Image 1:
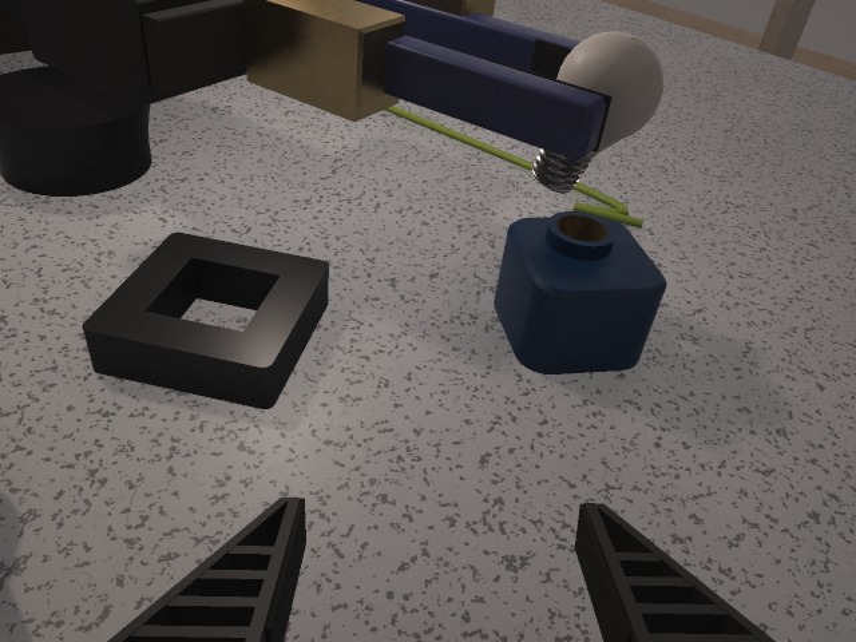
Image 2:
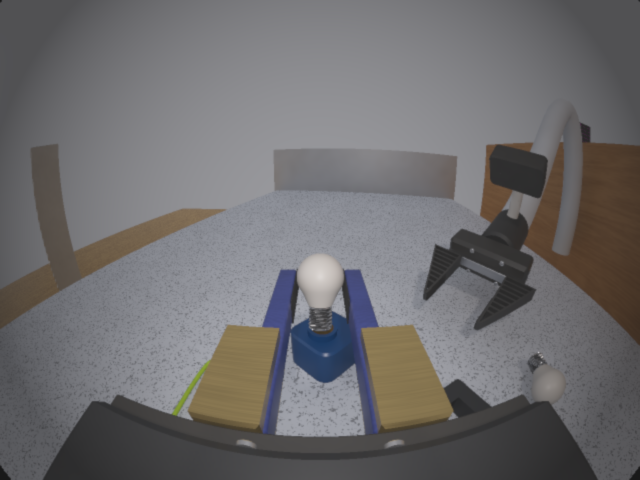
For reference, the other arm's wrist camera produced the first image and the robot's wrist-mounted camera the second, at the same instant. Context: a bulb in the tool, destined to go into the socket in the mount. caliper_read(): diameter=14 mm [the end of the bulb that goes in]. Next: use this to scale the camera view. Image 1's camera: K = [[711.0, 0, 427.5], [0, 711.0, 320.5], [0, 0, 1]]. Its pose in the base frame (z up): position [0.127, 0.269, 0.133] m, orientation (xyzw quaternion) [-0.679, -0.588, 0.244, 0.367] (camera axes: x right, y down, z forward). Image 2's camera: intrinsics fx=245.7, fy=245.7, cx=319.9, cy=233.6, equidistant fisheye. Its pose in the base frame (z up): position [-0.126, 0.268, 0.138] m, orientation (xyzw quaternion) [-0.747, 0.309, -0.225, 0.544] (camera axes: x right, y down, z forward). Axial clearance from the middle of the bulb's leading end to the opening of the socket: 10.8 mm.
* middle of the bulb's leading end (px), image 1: (552, 177)
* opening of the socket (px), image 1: (582, 228)
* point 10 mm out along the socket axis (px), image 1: (590, 197)
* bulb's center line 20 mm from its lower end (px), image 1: (587, 120)
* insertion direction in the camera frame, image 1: [-0.10, 0.78, 0.61]
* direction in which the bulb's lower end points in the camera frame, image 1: [-0.36, 0.62, 0.70]
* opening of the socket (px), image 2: (322, 327)
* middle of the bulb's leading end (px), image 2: (320, 327)
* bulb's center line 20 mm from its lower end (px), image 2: (320, 294)
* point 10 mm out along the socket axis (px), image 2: (322, 315)
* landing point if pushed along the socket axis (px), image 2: (320, 340)
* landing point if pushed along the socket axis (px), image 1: (544, 211)
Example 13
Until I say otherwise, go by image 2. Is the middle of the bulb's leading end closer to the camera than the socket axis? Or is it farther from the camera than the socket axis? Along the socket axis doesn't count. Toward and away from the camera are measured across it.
closer
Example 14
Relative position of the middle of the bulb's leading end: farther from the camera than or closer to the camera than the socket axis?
closer
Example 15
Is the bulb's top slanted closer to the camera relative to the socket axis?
no
